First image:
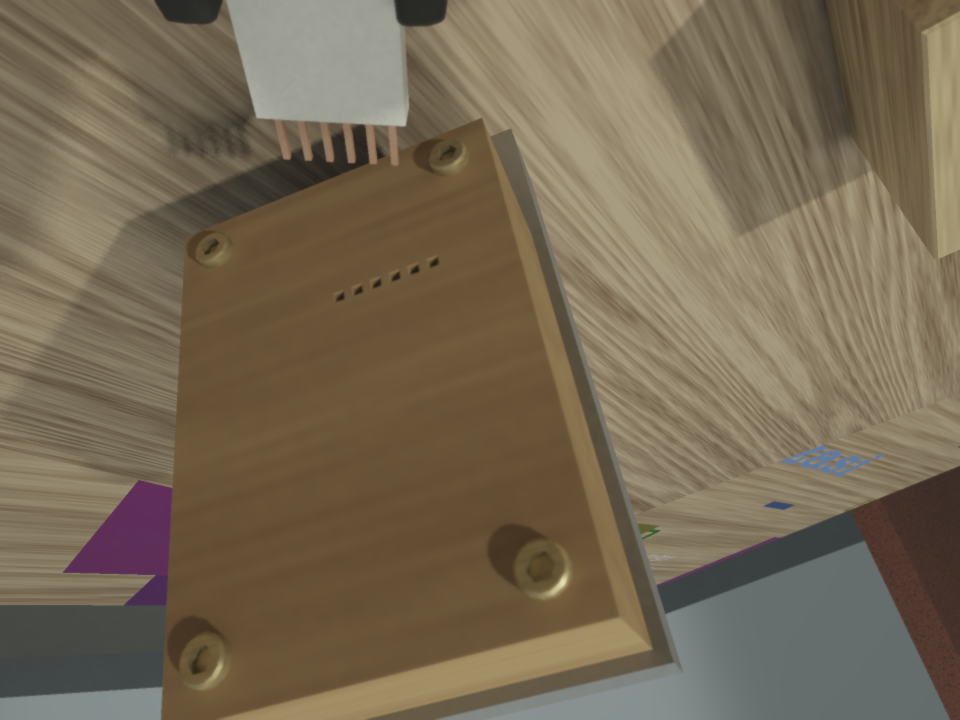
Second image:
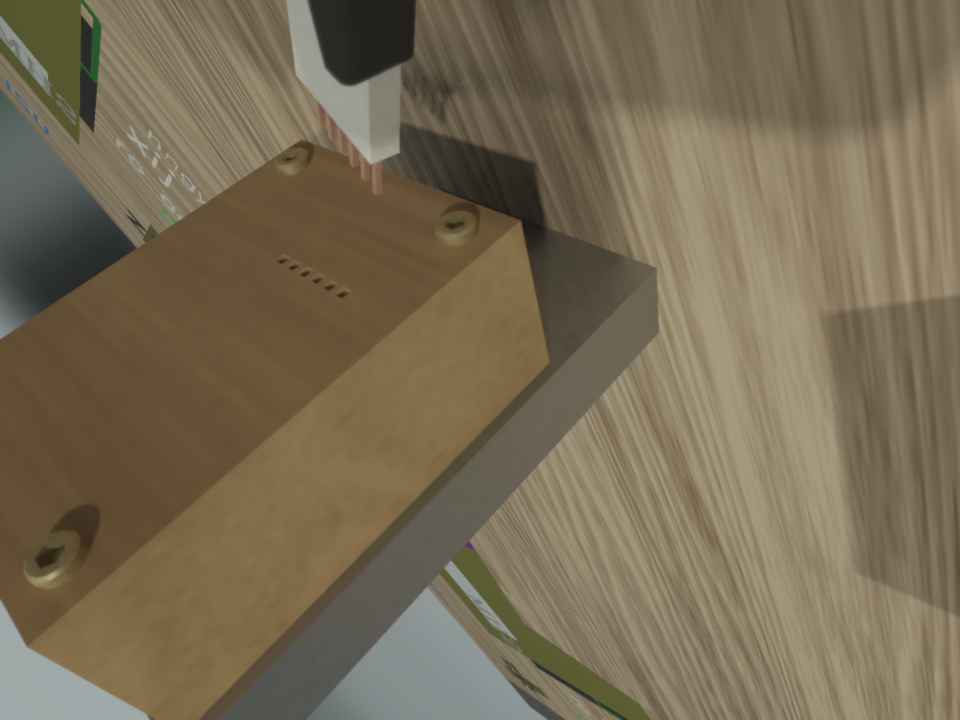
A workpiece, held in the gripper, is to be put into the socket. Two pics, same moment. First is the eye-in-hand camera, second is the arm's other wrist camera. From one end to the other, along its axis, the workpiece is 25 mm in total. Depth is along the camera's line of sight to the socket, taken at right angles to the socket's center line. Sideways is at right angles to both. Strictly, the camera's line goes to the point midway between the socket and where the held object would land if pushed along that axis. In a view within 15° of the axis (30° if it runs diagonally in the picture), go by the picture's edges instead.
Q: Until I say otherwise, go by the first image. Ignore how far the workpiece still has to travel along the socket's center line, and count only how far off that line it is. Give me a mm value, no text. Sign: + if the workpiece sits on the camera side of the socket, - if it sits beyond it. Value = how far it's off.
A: -9.8

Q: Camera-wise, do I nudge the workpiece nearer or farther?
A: nearer

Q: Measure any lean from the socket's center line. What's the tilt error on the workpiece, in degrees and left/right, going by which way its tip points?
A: 21° left

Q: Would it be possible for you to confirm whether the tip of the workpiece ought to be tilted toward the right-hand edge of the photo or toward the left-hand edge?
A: It ought to be tilted toward the right-hand edge.

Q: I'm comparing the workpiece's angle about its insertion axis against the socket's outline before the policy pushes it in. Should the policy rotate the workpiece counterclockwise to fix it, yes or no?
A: Yes.

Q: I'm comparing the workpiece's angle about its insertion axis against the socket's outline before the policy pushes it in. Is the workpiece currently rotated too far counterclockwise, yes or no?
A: No.

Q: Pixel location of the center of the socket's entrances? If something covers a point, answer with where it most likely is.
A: (385, 279)

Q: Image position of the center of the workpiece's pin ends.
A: (341, 160)

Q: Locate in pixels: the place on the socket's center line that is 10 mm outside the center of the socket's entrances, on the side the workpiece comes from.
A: (346, 229)

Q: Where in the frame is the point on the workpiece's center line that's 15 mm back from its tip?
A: (322, 38)

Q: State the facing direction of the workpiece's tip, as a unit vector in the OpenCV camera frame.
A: [-0.03, 0.58, 0.81]

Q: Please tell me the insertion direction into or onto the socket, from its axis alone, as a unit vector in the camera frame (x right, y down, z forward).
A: [0.31, 0.45, 0.84]

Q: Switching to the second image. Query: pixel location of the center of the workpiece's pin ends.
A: (349, 157)

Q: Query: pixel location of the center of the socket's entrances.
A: (311, 275)

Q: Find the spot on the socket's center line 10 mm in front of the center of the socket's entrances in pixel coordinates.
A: (277, 208)

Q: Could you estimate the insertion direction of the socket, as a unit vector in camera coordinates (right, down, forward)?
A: [0.21, 0.67, 0.72]

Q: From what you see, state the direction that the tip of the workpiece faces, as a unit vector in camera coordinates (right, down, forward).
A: [-0.11, 0.52, 0.85]

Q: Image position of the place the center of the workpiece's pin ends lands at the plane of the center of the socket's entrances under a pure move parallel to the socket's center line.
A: (376, 227)

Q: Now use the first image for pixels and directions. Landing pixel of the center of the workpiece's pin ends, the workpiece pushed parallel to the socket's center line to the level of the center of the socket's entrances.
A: (379, 214)

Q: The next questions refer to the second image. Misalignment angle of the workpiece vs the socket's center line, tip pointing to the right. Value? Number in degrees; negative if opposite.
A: -12

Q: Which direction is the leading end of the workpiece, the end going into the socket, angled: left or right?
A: left
